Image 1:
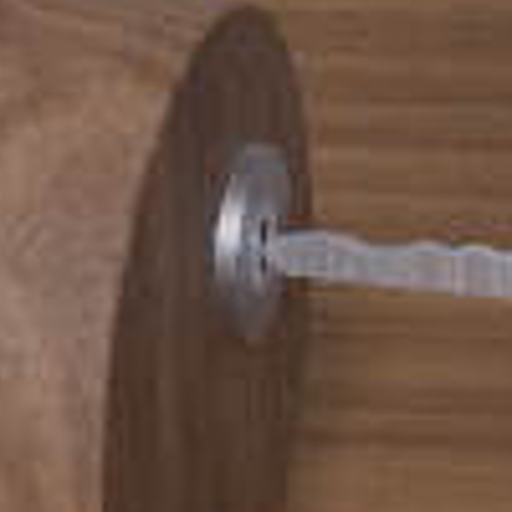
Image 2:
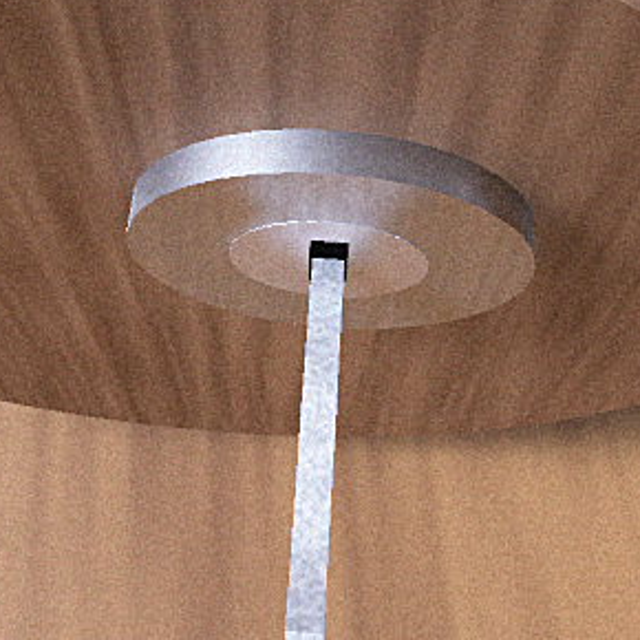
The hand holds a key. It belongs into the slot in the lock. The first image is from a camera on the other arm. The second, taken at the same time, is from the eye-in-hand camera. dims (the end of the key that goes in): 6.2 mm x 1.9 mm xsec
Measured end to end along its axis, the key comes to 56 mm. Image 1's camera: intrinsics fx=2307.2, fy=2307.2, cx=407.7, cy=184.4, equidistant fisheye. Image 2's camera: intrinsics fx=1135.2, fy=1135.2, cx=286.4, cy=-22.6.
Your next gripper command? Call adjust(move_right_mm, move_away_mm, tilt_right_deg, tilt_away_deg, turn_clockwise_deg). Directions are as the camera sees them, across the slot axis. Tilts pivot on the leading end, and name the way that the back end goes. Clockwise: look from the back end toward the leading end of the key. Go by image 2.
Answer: adjust(0.0, -0.1, 0, 0, 0)
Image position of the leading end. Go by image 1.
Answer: [264, 247]
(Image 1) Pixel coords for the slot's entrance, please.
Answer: [263, 246]
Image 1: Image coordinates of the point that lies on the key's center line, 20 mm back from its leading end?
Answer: [424, 263]
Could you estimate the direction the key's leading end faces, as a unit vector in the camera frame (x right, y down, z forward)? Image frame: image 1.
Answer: [-0.98, -0.09, 0.19]
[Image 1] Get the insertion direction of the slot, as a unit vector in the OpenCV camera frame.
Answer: [-0.98, -0.09, 0.19]
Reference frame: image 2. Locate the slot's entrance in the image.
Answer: [328, 261]
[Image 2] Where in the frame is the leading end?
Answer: [328, 264]
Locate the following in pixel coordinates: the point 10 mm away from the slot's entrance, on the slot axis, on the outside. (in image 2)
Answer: [317, 432]
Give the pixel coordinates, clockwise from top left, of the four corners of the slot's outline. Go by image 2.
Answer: [309, 239], [349, 242], [345, 282], [308, 279]
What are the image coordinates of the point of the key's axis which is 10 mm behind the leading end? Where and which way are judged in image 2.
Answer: [317, 436]
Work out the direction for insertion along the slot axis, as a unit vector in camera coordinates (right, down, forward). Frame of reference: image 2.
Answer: [0.08, -0.82, 0.57]
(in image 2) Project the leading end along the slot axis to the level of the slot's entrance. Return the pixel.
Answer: [328, 262]
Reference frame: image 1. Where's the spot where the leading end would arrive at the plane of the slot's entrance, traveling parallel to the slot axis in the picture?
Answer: [263, 247]
